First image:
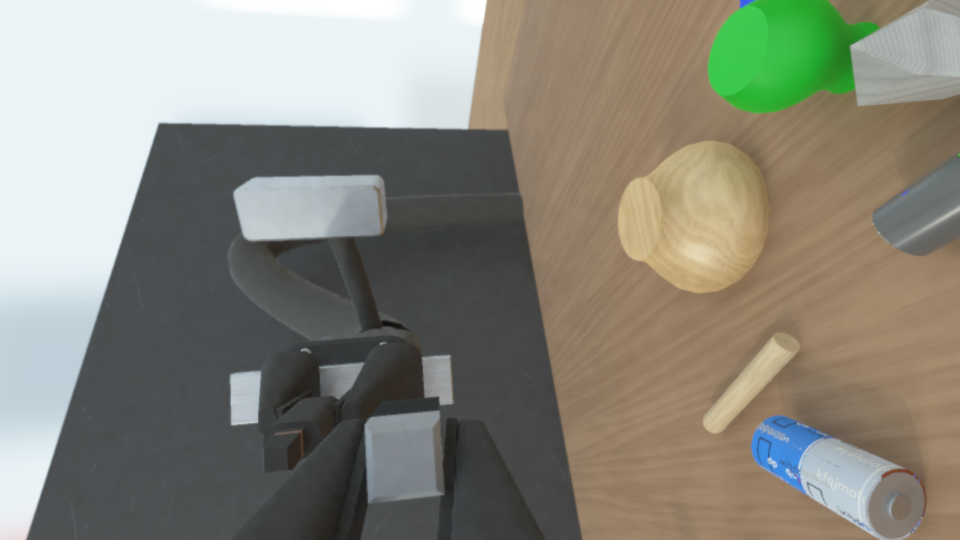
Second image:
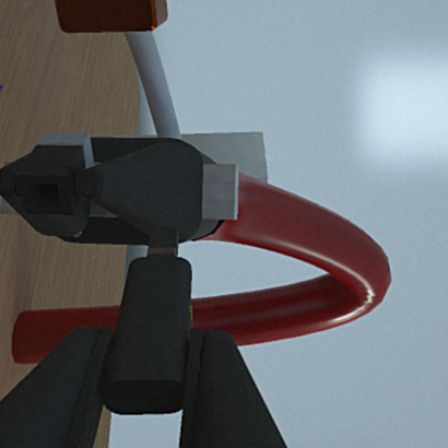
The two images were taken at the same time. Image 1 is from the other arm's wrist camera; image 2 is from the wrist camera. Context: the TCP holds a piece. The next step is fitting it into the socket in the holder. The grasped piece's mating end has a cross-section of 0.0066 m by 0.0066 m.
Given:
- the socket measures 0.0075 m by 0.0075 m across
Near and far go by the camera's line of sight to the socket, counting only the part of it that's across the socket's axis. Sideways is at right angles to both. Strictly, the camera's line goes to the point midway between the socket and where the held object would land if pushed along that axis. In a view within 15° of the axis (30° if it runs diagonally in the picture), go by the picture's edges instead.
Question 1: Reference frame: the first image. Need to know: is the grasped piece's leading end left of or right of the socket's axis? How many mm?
32 mm left
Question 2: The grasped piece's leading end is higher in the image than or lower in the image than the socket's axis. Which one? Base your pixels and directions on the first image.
lower
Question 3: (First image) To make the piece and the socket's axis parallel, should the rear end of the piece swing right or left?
right
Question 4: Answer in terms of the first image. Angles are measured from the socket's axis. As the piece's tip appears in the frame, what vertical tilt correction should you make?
Tip tilted up
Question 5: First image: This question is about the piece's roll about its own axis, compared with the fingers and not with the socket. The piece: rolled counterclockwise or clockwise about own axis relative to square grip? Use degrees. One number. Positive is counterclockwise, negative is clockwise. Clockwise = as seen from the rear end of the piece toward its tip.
0
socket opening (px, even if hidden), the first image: (412, 428)
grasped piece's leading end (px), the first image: (275, 460)
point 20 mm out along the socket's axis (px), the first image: (416, 410)
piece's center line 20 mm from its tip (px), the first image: (298, 434)
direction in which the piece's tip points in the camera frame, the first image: [0.15, -0.07, -0.99]
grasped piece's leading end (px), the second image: (165, 234)
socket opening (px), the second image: (45, 195)
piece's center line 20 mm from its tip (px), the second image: (158, 291)
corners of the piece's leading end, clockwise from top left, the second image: (154, 226), (175, 225), (176, 242), (155, 242)
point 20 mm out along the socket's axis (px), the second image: (15, 248)
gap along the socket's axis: 8 mm
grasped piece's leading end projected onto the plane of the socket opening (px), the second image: (169, 215)
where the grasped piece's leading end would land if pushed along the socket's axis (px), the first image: (262, 471)
